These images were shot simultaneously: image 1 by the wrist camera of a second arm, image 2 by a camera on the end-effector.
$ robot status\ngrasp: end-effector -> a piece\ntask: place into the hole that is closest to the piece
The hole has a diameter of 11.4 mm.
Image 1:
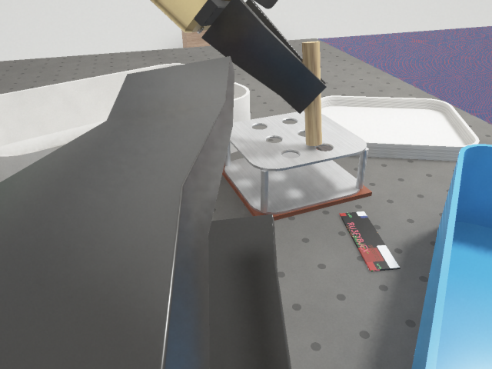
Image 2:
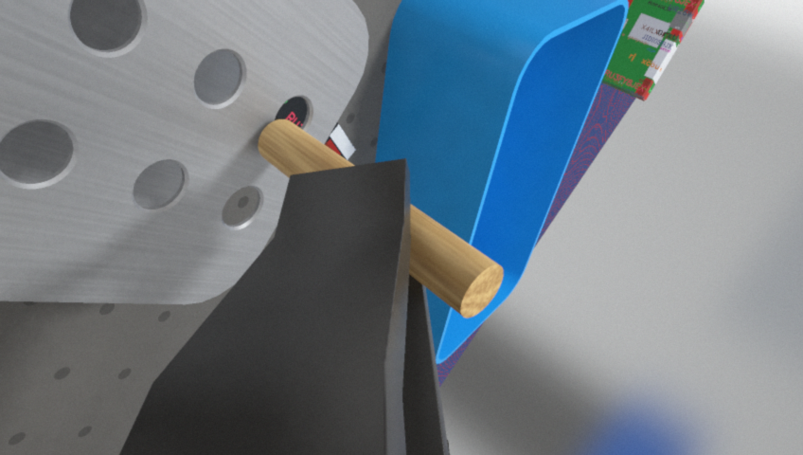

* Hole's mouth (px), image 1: (324, 147)
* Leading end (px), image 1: (313, 143)
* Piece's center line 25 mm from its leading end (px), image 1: (312, 106)
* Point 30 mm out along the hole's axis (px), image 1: (328, 103)
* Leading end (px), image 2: (278, 140)
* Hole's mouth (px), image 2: (293, 119)
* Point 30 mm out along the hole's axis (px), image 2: (386, 178)
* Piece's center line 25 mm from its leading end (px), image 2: (342, 188)
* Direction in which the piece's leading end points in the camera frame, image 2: [-0.67, -0.49, 0.56]
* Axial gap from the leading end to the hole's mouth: 2.1 mm
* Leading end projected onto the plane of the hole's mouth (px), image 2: (272, 136)
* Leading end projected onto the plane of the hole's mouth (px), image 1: (313, 146)

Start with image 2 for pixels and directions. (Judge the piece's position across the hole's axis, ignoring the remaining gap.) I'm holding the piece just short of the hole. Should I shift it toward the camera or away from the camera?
I should shift it away from the camera.

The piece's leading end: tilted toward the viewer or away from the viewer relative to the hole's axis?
Away
